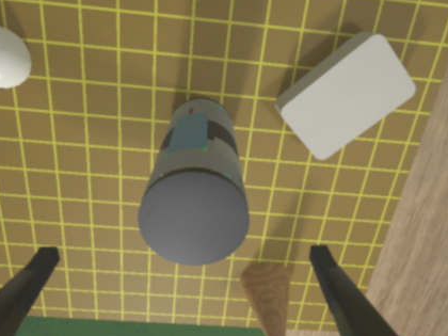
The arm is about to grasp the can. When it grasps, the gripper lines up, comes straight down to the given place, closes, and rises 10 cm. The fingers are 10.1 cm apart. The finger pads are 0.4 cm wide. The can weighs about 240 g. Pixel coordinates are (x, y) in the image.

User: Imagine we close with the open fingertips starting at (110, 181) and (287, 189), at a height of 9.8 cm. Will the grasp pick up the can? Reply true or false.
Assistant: true
